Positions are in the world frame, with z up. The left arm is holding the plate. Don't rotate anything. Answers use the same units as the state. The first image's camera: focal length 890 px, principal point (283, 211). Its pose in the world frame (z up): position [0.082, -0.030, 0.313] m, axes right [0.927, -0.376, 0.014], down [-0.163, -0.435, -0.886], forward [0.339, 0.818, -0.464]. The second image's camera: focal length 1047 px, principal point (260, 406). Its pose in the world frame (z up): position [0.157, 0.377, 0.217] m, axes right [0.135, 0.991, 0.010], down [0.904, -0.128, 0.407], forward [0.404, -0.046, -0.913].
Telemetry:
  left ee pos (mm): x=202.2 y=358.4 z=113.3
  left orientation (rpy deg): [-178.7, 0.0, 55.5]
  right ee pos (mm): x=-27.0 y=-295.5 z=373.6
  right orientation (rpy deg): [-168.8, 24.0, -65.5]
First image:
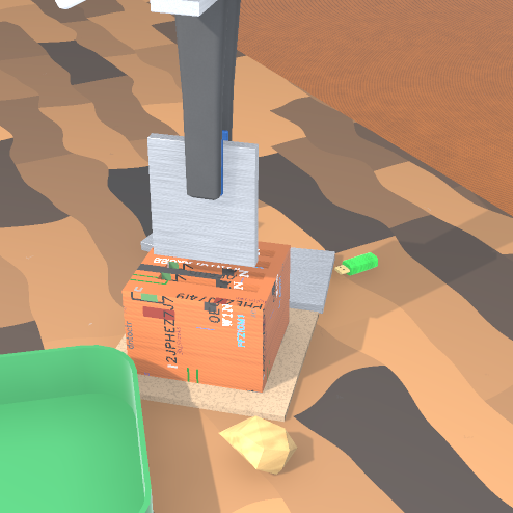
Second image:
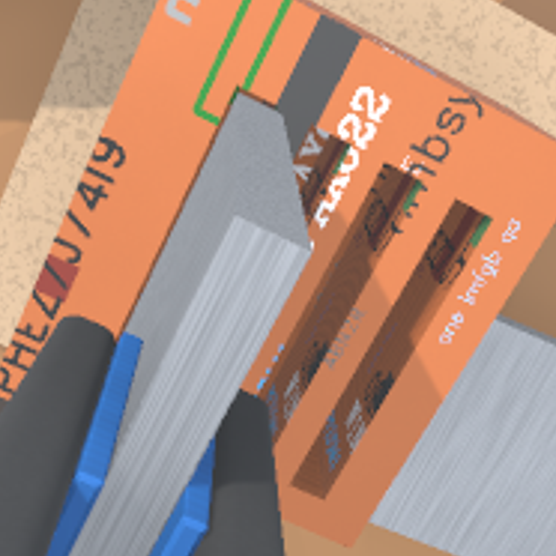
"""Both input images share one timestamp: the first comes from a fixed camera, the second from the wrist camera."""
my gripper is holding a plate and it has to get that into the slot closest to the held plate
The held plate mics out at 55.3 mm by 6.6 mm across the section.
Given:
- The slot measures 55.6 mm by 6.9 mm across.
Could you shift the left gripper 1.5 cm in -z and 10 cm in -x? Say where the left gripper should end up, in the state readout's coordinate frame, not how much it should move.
x=102.2 y=358.4 z=98.3
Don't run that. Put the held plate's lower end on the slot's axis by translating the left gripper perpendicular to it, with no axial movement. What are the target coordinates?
x=203.3 y=357.9 z=113.3
